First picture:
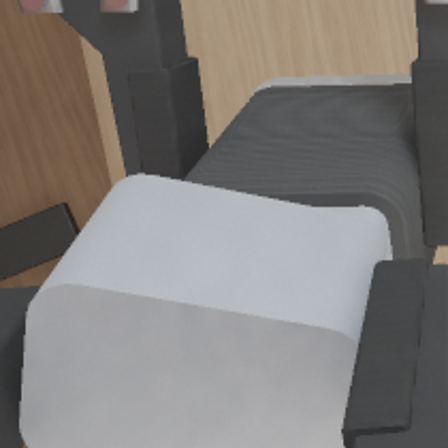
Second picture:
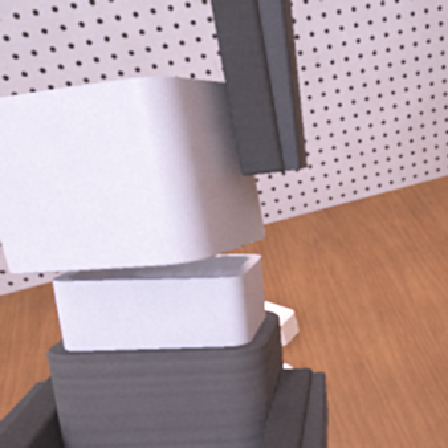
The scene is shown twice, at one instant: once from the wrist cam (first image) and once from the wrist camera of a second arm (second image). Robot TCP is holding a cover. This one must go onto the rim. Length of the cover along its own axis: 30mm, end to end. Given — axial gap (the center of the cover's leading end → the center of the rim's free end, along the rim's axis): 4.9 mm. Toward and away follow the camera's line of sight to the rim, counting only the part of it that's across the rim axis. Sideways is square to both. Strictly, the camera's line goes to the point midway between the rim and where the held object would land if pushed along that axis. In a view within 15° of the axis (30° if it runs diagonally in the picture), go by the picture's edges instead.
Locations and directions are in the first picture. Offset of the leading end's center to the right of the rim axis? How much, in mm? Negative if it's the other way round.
-6.3
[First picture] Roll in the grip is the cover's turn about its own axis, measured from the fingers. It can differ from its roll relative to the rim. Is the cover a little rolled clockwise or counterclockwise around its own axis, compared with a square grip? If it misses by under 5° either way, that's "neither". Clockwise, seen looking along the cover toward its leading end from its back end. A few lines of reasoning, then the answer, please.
Across its leading end, its midline runs from (102, 249) to (376, 299)
Square in the fingers, that would run from (106, 284) to (377, 265)
So it's rolled about 18° clockwise
Final answer: Clockwise
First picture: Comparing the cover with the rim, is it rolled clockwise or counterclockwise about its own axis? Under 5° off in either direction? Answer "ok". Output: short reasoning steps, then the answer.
Across its leading end, its midline runs from (102, 249) to (376, 299)
Matched to the rim, that would run from (106, 284) to (377, 265)
So it's rolled about 18° clockwise
Final answer: Clockwise
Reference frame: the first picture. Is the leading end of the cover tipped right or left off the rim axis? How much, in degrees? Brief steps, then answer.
Leading end at (243, 274)
20 mm back along its center line: (211, 352)
If it were straight, that would be at (197, 351)
The difference has a component of 12.8 px right
At about 7.33 px/mm, that's 12.8 / 7.33 = 1.7 mm
Its back end leans asin(1.7 / 20) = 5° that way, so its leading end points left
Final answer: Left, 5°
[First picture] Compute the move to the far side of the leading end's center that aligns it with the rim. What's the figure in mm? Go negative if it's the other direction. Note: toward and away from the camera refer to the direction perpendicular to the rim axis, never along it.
9.2
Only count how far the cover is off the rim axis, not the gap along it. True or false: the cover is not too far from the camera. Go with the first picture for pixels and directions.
True
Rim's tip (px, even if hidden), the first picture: (265, 315)
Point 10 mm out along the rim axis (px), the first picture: (246, 352)
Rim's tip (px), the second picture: (165, 266)
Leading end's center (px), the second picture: (145, 253)
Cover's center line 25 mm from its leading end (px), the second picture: (114, 121)
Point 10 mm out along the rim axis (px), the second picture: (159, 220)
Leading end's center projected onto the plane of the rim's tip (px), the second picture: (148, 278)
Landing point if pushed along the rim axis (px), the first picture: (252, 258)
